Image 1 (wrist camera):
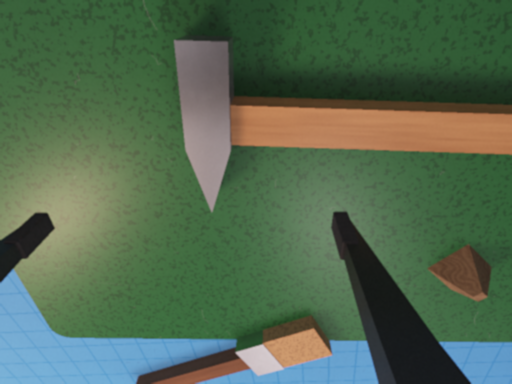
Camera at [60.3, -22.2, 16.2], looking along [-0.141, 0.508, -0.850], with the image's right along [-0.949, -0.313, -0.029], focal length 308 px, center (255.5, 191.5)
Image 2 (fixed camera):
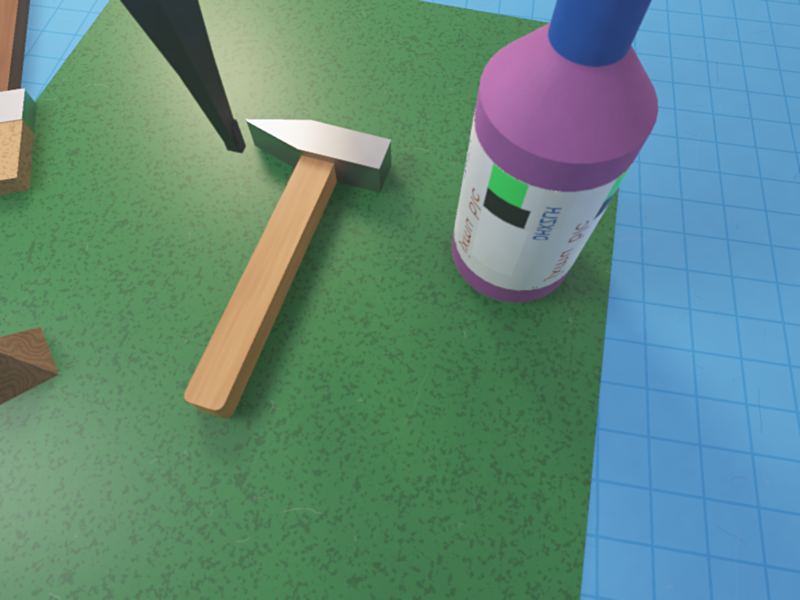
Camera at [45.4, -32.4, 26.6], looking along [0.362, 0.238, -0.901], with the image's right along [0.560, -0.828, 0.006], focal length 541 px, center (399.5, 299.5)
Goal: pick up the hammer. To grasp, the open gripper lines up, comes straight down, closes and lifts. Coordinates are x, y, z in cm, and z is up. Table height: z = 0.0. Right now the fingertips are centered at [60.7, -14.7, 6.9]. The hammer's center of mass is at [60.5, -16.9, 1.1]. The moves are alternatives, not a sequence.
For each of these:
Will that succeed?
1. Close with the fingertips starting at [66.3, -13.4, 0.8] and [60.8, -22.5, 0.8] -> No.
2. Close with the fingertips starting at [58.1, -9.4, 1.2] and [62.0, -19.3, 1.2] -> No.
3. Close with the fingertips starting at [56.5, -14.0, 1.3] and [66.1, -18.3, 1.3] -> Yes.
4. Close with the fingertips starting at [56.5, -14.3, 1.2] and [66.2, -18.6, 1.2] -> Yes.
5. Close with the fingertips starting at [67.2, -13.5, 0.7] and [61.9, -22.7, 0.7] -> No.
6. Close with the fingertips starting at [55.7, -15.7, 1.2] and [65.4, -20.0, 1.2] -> Yes.
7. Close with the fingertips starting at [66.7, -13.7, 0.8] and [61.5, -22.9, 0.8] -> No.
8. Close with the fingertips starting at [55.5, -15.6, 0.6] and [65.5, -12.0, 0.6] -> Yes.
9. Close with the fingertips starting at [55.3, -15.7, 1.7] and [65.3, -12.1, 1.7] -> Yes.
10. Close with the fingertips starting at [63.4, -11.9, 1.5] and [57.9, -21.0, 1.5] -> Yes.
